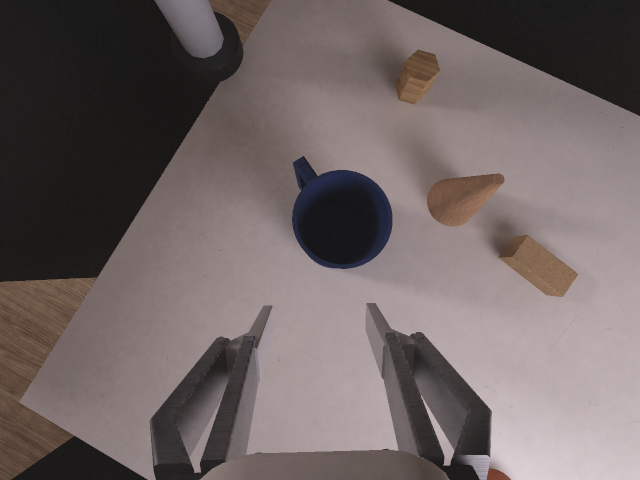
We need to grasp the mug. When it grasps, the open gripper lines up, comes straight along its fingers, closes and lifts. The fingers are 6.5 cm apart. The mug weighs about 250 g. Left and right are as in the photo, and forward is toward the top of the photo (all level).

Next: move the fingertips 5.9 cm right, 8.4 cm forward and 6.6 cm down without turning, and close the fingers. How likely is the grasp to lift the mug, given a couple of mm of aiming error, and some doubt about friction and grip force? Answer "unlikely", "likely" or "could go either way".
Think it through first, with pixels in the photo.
Open fingertips: (344, 220) and (408, 219)
Their height above the table: 5.2 cm
Way in: clear.
The fingers overlap it by 5.4 cm from their tips.
Width at the pads: 1.0 cm
Once gripped, the pads press on it about 15° from head-on.
Weight: about 250 g
Center of mass: (333, 224)
The pads can hold that.
Answer: likely
